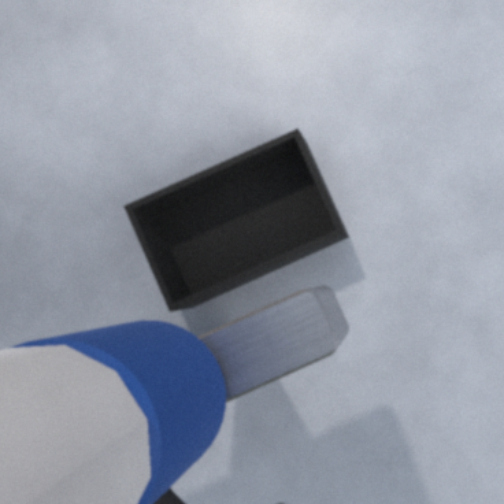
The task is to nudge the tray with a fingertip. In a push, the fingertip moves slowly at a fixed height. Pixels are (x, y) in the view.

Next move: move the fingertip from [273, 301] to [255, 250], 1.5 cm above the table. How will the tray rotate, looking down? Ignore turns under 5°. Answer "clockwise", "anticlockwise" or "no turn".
no turn

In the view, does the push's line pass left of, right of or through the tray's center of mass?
Through it

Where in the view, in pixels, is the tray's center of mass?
[244, 223]

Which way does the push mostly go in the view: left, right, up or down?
up
